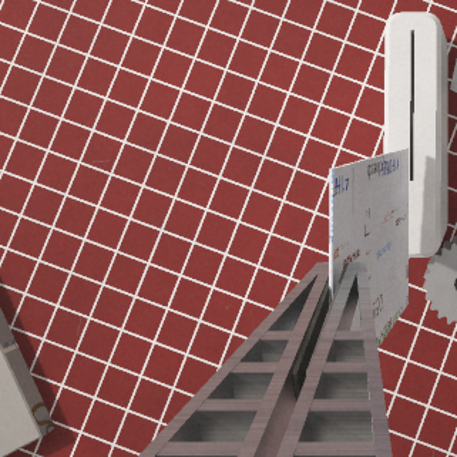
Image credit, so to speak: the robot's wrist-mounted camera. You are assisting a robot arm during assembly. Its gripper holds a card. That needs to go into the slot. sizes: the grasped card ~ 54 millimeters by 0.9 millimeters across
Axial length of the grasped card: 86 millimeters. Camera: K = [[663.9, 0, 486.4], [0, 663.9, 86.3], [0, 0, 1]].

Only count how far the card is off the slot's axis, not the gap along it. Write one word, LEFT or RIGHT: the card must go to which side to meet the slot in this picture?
RIGHT

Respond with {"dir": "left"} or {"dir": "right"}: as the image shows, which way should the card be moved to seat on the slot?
{"dir": "right"}

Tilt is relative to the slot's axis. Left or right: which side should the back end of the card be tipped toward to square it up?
Right

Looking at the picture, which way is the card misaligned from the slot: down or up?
Down

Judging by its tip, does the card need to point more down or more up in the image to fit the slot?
down
